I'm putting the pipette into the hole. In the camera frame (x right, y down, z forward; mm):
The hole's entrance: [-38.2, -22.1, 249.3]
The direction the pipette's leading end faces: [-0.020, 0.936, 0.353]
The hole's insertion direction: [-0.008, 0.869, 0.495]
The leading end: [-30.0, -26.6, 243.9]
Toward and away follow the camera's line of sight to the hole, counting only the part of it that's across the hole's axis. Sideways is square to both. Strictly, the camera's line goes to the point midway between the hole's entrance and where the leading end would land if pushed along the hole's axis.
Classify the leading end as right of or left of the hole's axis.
Right
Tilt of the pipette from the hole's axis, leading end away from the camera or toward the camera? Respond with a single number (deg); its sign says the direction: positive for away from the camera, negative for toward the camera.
-9
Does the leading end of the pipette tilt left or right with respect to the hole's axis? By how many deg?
Left, 2 deg
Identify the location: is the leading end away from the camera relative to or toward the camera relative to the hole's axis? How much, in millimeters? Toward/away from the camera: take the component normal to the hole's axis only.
Toward, 3.7 mm
